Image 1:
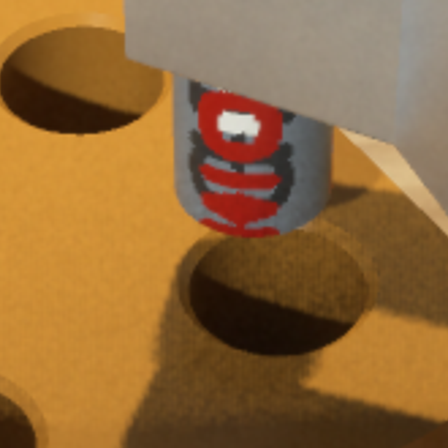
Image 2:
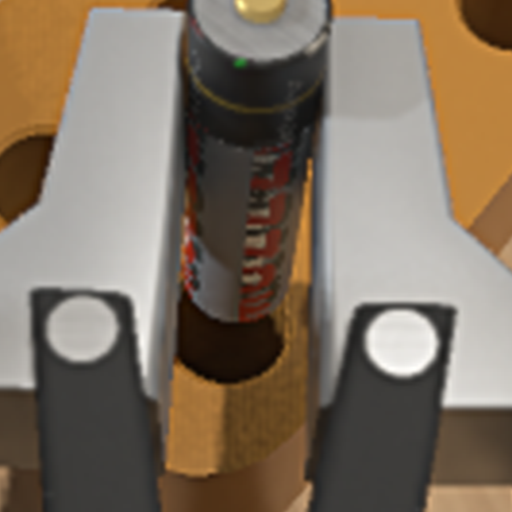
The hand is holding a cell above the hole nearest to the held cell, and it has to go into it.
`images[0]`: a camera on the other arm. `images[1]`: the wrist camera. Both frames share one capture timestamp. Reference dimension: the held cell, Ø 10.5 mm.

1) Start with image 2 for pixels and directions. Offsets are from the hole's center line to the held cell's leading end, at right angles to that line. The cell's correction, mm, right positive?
-1 mm

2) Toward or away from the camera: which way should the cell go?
Toward the camera

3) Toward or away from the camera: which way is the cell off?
Away from the camera
